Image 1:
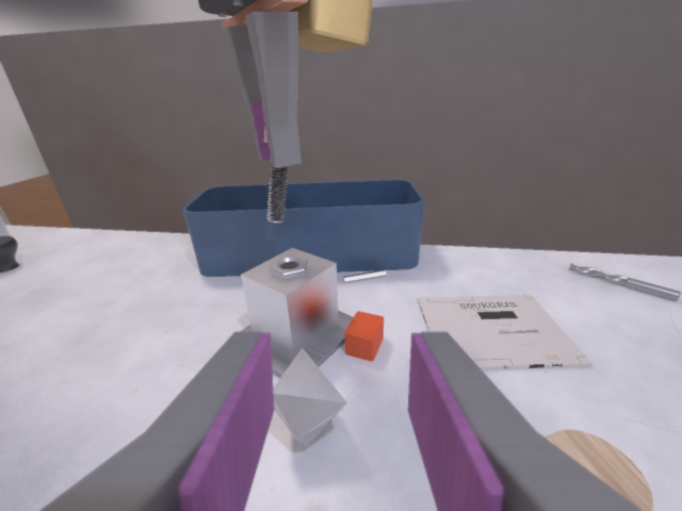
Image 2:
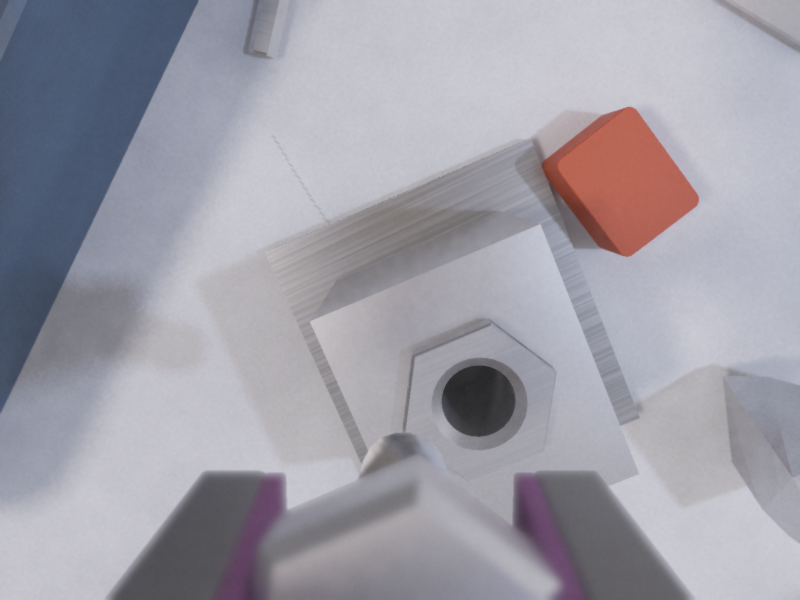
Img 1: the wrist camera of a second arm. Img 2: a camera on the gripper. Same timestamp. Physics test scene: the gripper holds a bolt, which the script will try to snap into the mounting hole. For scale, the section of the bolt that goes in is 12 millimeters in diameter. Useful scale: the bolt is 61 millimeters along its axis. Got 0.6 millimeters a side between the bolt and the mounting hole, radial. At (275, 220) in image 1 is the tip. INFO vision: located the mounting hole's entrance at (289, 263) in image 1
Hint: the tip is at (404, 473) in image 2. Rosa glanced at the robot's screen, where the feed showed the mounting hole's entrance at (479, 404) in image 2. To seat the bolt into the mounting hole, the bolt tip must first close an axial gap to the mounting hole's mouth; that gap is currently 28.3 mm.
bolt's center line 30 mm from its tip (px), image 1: (278, 176)
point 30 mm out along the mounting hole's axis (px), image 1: (284, 223)
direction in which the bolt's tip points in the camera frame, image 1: [-0.14, 0.92, 0.36]
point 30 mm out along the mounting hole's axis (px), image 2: (501, 468)
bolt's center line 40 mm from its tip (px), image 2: (401, 558)
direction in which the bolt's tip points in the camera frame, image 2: [0.01, 0.04, 1.00]
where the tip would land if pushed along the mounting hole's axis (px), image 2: (403, 412)
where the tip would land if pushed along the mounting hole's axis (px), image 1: (280, 256)

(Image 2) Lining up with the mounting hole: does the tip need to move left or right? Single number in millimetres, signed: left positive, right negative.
-13.5

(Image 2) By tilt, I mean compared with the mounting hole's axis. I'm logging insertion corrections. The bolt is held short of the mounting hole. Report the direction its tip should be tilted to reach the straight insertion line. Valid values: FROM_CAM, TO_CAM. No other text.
TO_CAM

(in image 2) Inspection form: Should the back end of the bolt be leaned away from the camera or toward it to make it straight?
The back end should be leaned 11° away from the camera.
